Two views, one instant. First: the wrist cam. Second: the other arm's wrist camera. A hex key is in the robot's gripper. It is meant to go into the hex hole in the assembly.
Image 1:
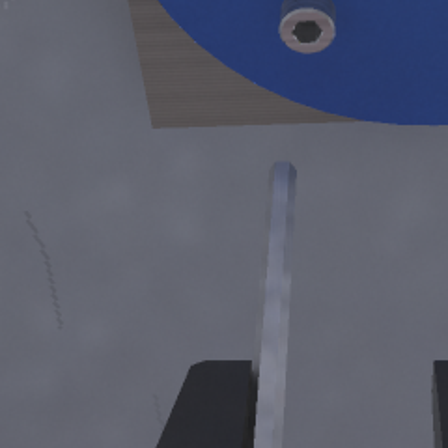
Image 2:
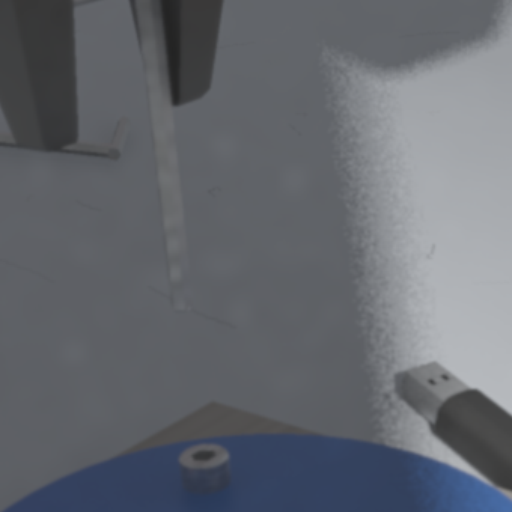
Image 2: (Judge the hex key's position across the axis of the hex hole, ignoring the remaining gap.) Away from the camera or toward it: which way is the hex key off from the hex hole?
away

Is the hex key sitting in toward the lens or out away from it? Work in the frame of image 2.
out

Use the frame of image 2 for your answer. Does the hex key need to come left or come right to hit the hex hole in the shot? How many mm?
Right, 1 mm
